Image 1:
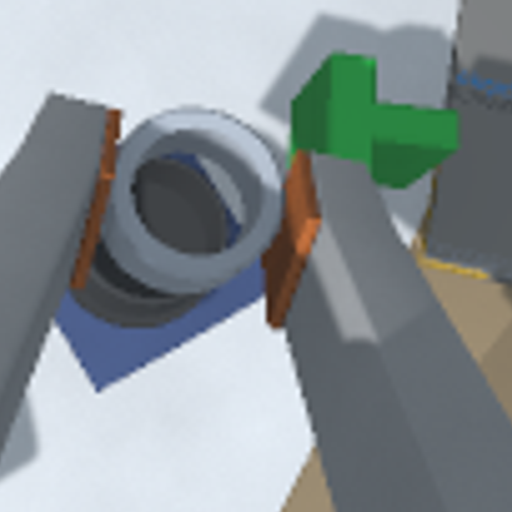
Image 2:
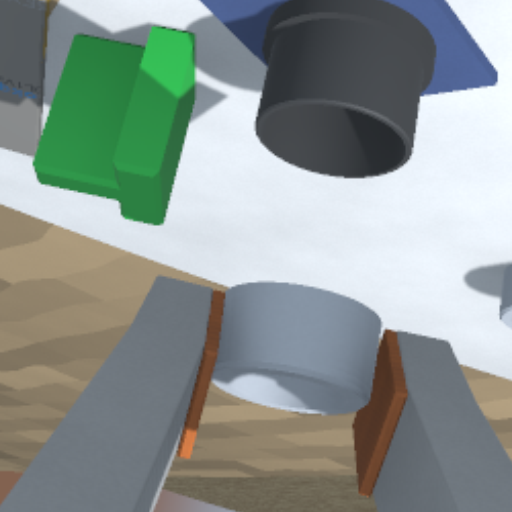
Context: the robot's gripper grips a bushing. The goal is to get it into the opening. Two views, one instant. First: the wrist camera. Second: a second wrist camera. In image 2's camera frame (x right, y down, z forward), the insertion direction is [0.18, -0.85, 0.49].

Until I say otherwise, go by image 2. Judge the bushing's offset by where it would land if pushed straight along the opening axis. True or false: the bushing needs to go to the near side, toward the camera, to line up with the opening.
False

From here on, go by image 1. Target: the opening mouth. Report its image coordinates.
(152, 228)

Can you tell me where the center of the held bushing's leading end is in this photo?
(182, 211)

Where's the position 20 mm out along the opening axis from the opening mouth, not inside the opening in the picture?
(168, 205)

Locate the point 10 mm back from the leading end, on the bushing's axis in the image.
(192, 197)

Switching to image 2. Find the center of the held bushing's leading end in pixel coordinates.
(301, 312)

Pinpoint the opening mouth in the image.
(332, 142)

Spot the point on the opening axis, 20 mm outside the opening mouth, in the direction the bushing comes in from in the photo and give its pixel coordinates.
(315, 236)

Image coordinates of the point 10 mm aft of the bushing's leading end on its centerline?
(291, 366)

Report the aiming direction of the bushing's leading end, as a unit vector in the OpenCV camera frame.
[0.18, -0.85, 0.50]

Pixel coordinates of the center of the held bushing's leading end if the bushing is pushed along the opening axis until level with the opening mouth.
(335, 130)

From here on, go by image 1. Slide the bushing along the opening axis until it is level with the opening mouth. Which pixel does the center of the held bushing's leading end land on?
(150, 252)

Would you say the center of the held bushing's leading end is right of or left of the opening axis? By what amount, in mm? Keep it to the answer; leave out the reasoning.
0 mm

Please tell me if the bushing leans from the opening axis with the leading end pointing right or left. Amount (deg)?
0°

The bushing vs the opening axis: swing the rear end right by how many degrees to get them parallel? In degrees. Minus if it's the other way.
0
